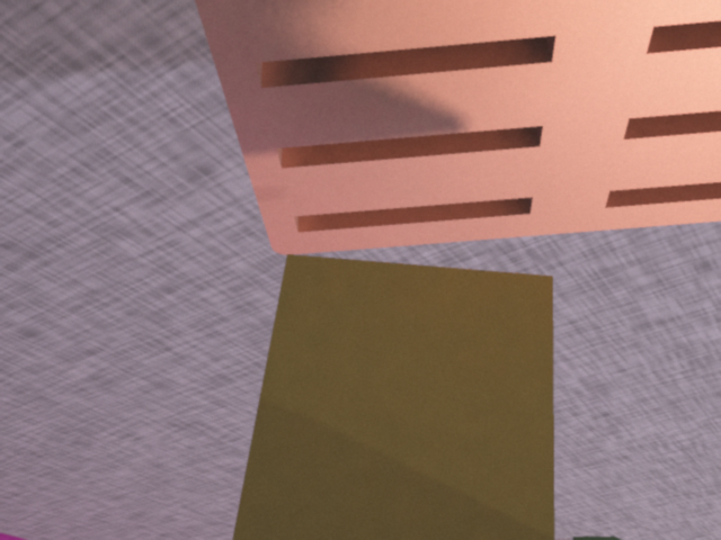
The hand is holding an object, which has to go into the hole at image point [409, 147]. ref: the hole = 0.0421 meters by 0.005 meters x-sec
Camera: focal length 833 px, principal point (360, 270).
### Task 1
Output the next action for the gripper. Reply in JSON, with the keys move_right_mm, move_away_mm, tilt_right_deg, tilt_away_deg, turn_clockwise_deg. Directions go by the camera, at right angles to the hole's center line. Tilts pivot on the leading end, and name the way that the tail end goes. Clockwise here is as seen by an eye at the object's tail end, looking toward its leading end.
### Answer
{"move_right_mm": 0.3, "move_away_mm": -6.7, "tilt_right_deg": 9, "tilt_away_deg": -1, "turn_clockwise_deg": -3}
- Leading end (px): (418, 270)
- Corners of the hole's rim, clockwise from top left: (276, 148), (543, 125), (540, 146), (281, 168)
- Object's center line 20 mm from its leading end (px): (406, 389)
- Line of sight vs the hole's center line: 48.9°
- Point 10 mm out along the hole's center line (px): (413, 196)
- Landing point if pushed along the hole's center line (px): (409, 174)
